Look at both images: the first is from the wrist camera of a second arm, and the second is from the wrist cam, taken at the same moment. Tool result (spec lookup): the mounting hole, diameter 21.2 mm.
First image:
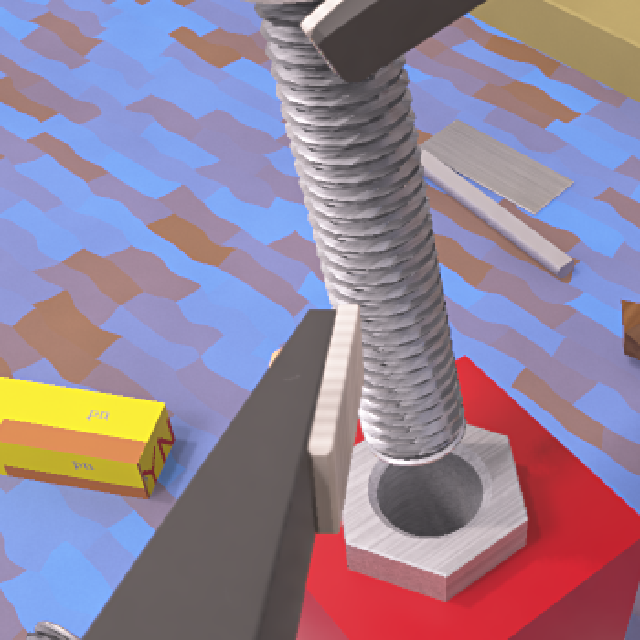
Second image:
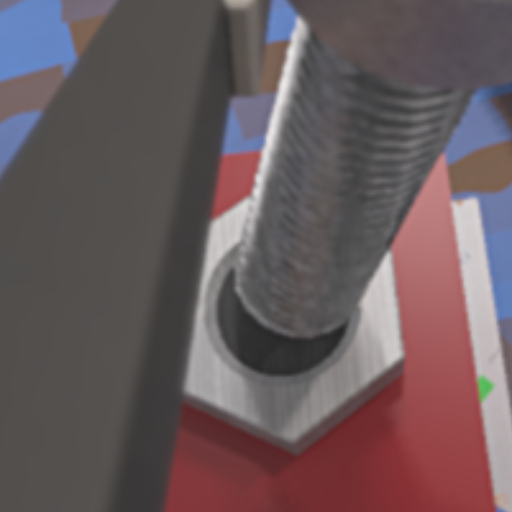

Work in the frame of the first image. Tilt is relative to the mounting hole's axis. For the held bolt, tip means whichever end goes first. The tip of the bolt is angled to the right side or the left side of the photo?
It is angled to the right side.

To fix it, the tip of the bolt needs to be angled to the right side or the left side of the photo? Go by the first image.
It needs to be angled to the left side.

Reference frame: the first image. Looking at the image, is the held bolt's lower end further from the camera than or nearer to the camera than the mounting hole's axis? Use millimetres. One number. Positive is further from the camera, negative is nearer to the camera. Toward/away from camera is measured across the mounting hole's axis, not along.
3

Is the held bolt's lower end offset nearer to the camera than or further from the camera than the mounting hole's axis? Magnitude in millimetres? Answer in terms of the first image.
Further, 3 mm

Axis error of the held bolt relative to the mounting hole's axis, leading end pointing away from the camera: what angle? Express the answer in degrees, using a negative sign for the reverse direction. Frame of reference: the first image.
-8.3

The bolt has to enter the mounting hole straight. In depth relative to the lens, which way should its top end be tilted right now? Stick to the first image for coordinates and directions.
Toward the lens

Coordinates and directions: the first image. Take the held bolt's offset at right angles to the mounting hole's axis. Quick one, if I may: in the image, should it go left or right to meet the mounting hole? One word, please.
right

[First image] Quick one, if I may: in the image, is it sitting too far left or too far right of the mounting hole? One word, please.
left
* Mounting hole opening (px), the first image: [430, 486]
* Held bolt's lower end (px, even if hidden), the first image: [415, 432]
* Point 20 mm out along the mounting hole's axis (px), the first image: [429, 424]
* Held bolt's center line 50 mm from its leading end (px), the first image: [369, 211]
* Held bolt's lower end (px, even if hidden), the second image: [300, 271]
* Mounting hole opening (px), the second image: [282, 303]
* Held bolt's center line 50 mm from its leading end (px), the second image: [357, 129]
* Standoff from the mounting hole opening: 14 mm
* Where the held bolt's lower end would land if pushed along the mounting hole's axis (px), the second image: [306, 298]
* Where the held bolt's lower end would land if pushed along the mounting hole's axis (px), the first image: [416, 475]
